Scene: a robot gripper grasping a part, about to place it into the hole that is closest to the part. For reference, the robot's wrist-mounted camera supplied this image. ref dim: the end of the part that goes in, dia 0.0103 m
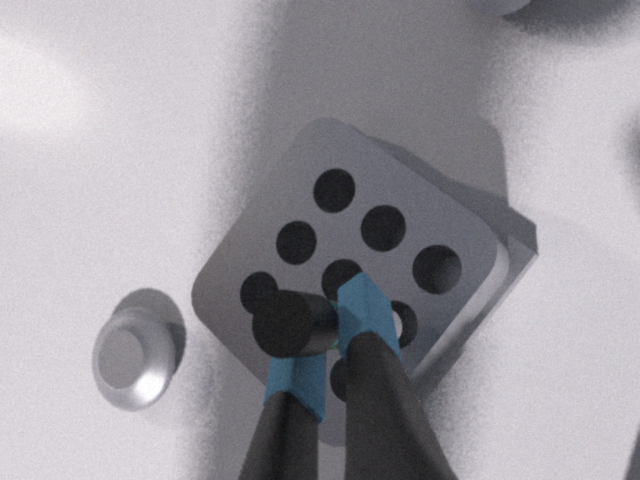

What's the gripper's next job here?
It's lined up and straight, so guide it straight in.
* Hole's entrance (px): (393, 325)
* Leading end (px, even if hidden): (384, 326)
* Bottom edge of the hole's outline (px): (392, 349)
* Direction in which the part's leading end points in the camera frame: [0.39, 0.15, 0.91]
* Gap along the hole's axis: 5.3 mm
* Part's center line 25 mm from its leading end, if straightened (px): (353, 326)
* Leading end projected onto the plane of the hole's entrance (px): (390, 327)
